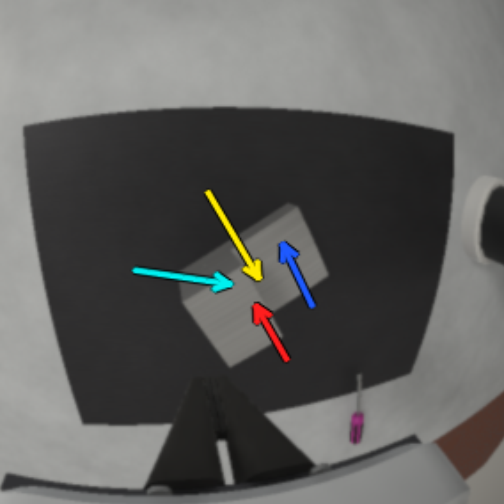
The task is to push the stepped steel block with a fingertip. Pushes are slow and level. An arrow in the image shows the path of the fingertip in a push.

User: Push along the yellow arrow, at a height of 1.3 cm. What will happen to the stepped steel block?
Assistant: It slides, and turns clockwise by about 20° (seen from above).

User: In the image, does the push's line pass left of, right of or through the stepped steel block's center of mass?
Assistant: Right of it

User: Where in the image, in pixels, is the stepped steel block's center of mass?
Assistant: (245, 289)

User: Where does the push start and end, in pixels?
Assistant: From (208, 192) to (258, 277)
